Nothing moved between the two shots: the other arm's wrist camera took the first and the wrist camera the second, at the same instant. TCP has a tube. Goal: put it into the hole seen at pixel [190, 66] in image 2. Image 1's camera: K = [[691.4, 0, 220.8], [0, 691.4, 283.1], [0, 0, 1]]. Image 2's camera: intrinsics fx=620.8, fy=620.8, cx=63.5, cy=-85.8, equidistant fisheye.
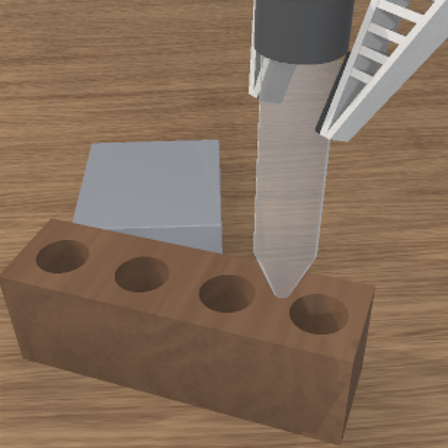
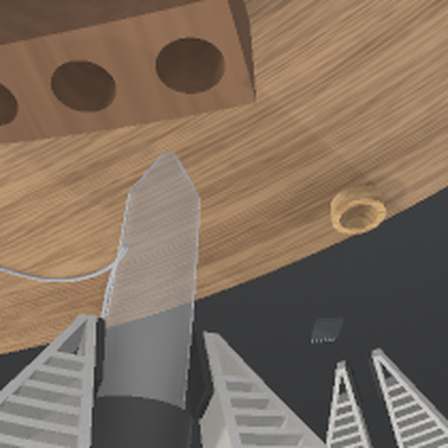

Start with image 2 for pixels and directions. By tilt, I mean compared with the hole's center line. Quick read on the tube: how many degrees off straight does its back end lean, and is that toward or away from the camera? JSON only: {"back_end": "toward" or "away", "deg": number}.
{"back_end": "toward", "deg": 2}
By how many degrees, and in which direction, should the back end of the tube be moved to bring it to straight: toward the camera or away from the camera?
2°, away from the camera
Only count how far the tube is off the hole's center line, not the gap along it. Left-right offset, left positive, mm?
3.9 mm
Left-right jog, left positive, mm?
-3.9 mm
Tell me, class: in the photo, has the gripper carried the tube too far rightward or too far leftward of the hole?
It has carried it too far leftward.
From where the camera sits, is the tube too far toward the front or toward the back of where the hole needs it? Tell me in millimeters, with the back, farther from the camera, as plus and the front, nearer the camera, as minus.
+18.4 mm
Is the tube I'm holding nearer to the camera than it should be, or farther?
It's farther than it should be.
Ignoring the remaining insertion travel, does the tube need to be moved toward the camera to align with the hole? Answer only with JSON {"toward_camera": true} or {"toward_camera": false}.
{"toward_camera": true}
